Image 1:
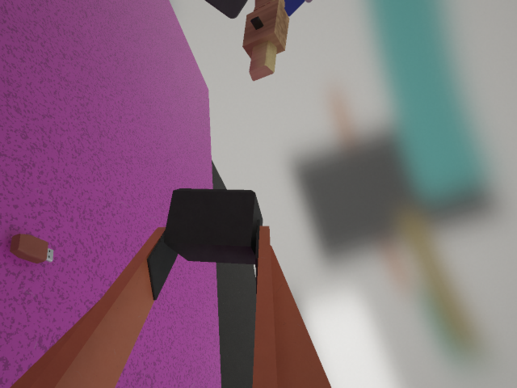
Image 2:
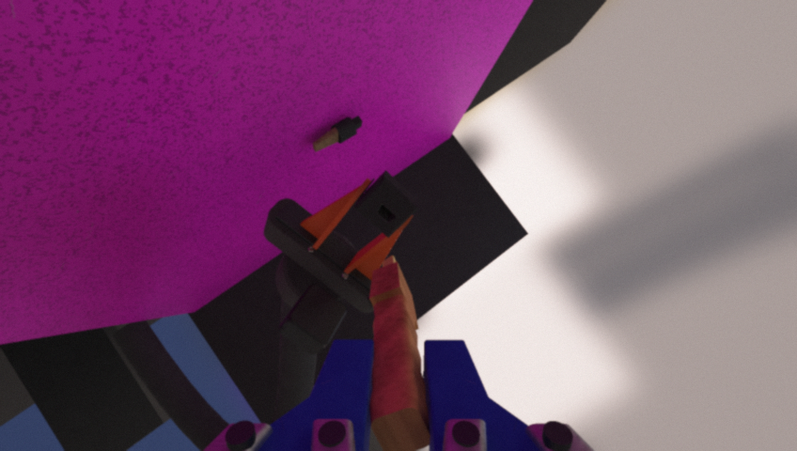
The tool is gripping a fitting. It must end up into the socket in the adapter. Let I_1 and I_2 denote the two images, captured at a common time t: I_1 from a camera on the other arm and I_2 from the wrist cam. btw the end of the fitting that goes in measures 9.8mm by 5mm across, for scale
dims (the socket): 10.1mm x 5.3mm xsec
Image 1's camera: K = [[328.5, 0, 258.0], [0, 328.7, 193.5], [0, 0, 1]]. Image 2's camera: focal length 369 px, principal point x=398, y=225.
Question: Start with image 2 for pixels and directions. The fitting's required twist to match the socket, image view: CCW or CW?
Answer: CCW
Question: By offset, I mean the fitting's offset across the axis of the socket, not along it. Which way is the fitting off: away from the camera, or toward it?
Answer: away
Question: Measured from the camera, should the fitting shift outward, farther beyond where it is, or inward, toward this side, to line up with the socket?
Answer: Inward
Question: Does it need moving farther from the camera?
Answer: No.
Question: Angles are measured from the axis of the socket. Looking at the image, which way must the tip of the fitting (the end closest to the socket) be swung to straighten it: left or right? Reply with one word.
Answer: right
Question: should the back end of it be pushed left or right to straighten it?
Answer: left
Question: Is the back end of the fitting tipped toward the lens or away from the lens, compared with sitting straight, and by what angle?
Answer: Toward the lens, 2.9°
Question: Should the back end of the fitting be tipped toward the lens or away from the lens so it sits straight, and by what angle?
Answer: Away from the lens, 2.9°
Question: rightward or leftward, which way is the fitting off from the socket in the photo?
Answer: rightward
